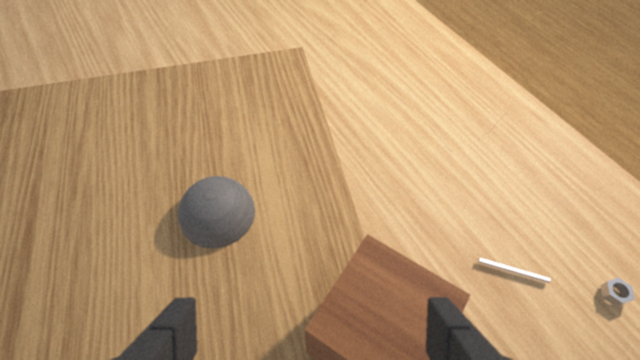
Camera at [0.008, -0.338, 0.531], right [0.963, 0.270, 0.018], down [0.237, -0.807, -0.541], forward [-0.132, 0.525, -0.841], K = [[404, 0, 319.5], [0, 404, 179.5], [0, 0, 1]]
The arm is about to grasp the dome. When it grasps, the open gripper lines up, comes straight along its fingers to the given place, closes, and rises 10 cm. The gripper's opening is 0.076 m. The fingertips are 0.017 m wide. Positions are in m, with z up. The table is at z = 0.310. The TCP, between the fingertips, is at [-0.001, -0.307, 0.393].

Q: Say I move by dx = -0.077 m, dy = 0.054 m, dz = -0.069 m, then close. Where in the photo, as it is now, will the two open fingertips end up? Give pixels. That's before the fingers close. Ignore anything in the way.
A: [141, 220] and [275, 221]

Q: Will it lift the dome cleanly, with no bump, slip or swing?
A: No.

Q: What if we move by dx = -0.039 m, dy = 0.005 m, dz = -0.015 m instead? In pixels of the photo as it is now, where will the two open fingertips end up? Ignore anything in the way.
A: [117, 291] and [316, 291]

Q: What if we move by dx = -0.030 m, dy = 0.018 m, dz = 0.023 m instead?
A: [116, 223] and [357, 224]

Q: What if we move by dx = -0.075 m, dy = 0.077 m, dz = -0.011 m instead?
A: [126, 126] and [285, 127]

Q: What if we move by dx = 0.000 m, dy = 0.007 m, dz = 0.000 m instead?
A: [205, 305] and [428, 305]

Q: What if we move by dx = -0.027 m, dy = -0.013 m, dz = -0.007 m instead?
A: [113, 345] and [338, 345]

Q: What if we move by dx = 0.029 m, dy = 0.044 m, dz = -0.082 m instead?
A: [315, 296] and [453, 296]

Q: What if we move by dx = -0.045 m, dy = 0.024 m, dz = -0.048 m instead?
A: [156, 272] and [315, 272]
